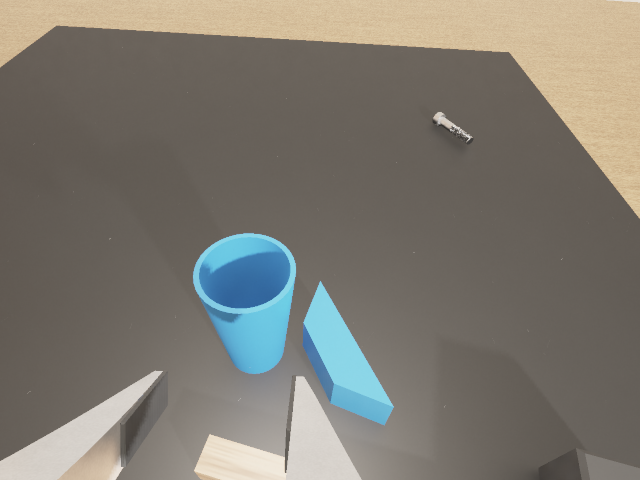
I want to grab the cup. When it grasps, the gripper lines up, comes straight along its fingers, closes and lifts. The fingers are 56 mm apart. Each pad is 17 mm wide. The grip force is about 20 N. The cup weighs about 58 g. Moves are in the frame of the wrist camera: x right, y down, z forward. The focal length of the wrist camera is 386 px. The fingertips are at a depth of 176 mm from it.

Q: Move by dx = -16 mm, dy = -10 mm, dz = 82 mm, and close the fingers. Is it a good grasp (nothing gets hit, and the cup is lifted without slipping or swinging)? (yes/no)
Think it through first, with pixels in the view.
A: Open fingertips: (193, 325) and (277, 329)
Their height above the table: 68 mm
Way in: a finger hits the cup at (277, 320).
Answer: no
